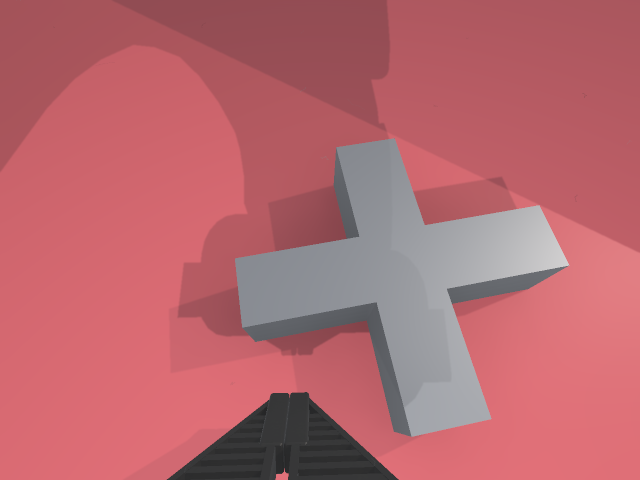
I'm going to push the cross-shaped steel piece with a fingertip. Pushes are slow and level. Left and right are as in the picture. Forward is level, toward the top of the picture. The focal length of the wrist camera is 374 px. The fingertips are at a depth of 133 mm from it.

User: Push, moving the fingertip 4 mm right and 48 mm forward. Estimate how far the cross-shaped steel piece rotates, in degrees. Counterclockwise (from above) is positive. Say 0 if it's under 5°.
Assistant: -16
